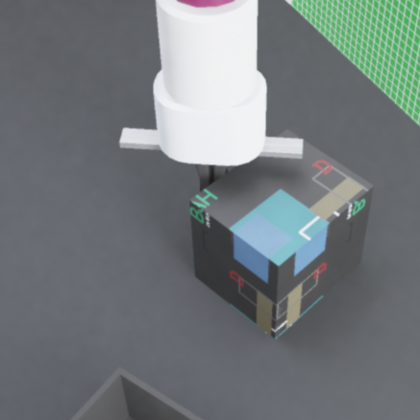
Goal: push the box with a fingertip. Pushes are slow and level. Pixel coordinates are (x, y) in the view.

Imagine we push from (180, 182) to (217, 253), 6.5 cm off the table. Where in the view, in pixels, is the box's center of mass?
(281, 232)

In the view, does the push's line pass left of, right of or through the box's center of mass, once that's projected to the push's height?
Left of it

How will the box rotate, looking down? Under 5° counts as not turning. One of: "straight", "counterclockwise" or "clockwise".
counterclockwise
